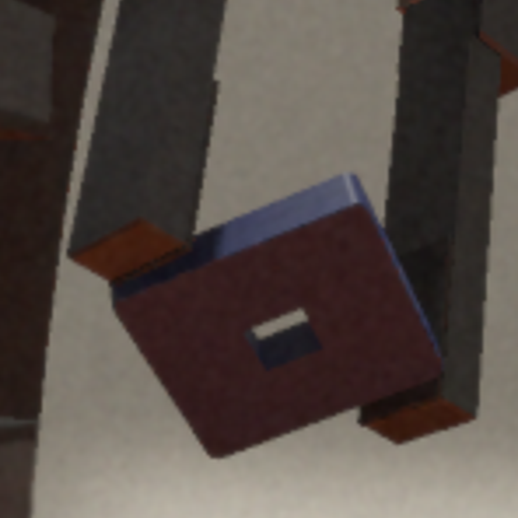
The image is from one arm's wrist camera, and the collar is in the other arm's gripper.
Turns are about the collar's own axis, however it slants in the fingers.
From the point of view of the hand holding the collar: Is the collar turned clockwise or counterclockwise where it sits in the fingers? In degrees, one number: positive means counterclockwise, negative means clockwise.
25
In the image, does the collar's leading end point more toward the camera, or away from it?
toward
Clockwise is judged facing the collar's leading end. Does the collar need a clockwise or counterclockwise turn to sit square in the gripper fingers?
counterclockwise
